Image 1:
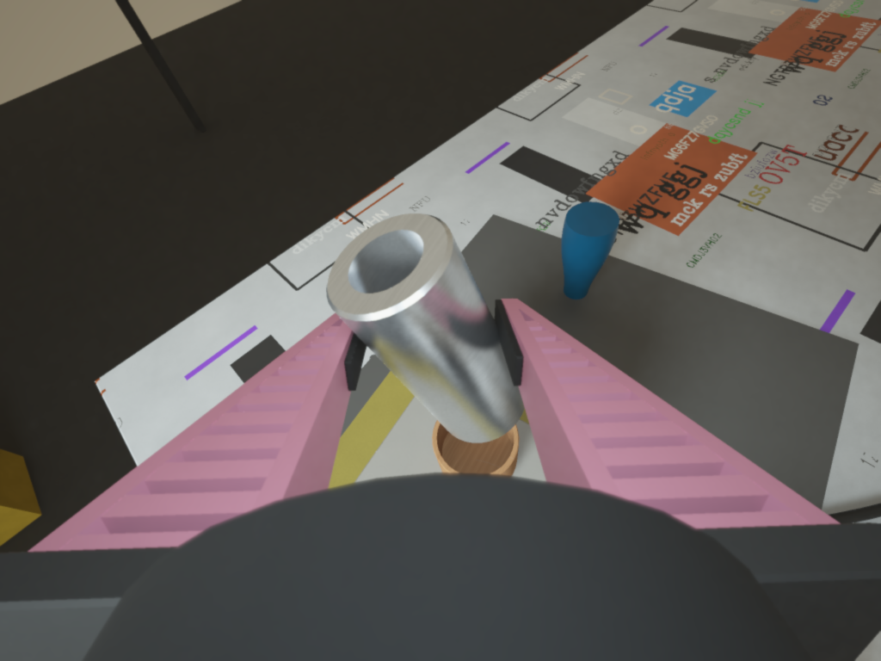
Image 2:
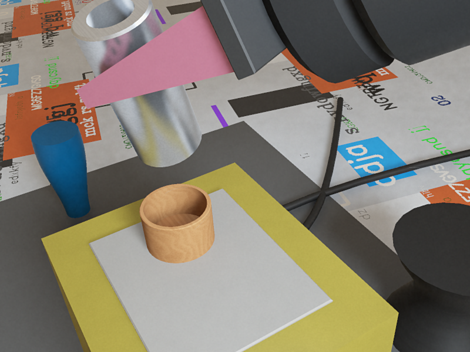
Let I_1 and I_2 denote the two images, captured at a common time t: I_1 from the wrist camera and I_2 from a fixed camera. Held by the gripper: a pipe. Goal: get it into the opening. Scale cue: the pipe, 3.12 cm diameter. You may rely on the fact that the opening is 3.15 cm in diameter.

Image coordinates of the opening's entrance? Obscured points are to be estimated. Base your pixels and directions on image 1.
(474, 436)
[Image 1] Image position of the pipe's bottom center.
(481, 398)
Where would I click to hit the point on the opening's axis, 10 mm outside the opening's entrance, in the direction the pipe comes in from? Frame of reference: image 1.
(473, 427)
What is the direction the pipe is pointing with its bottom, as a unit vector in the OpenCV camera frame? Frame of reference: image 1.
[0.38, 0.56, 0.74]
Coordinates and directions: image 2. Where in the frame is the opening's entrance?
(175, 205)
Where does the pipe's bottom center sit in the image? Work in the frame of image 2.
(168, 141)
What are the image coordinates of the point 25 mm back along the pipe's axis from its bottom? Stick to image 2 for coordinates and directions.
(150, 101)
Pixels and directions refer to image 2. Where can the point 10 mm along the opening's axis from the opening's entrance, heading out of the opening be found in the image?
(172, 189)
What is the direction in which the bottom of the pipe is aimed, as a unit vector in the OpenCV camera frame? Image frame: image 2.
[0.22, 0.64, 0.74]
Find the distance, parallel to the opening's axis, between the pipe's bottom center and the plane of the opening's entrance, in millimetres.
35.1 mm
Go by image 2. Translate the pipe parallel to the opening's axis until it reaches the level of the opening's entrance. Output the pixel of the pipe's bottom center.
(178, 200)
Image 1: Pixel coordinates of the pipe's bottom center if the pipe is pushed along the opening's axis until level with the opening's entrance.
(484, 434)
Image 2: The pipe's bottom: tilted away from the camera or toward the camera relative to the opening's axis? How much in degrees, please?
11 degrees away
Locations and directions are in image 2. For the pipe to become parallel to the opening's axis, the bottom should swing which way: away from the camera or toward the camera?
Toward
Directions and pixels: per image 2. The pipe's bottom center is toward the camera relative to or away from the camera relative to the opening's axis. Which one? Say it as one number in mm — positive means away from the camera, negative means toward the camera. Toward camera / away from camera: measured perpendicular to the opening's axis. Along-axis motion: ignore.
3.4
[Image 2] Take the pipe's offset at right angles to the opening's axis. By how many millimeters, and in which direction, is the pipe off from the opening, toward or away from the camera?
3.4 mm away from the camera
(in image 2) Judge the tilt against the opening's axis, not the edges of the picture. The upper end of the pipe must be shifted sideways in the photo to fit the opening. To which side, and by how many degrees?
Right, 12°
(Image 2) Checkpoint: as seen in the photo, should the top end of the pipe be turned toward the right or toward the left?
right
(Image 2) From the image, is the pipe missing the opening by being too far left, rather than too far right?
No
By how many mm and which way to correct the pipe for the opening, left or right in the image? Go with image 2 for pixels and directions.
1.8 mm left
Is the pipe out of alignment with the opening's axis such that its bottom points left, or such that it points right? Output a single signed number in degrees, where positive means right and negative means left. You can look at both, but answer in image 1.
15
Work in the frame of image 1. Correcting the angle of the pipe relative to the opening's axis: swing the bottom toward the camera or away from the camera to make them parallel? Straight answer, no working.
Away
